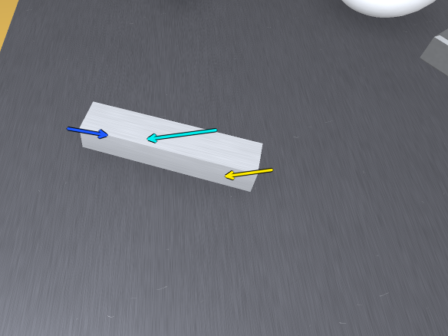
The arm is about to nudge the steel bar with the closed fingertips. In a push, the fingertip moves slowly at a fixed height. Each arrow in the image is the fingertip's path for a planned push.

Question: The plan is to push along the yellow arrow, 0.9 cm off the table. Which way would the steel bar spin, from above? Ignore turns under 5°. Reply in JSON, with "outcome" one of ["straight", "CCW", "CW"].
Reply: {"outcome": "CW"}

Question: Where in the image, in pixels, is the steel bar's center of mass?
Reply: [169, 145]
